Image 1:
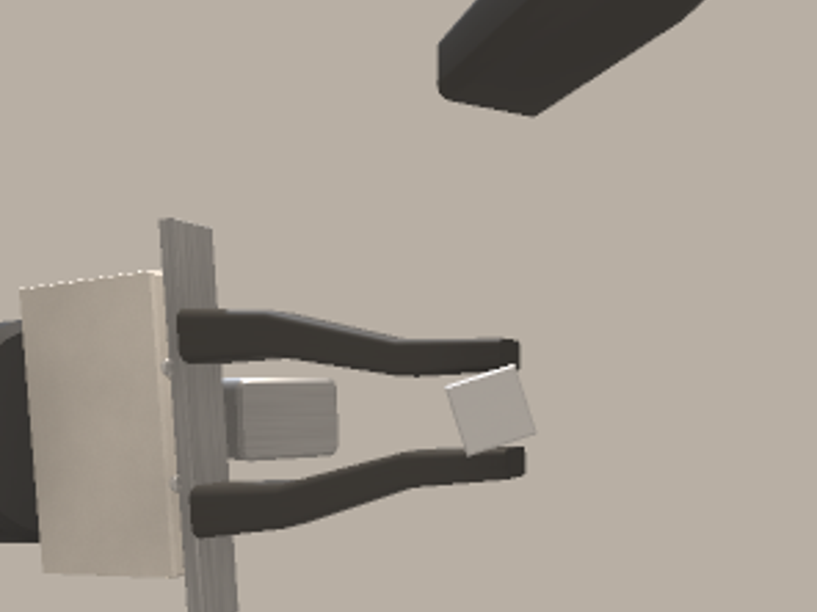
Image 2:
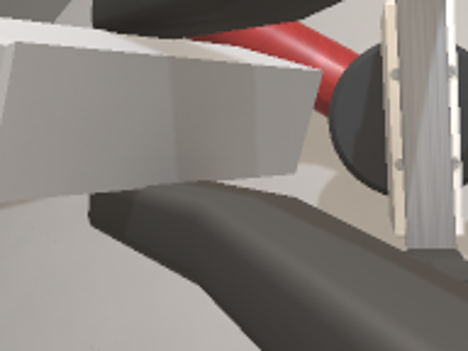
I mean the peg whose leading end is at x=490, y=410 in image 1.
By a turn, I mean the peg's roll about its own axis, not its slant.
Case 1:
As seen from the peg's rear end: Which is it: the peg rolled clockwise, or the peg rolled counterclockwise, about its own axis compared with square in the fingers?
clockwise
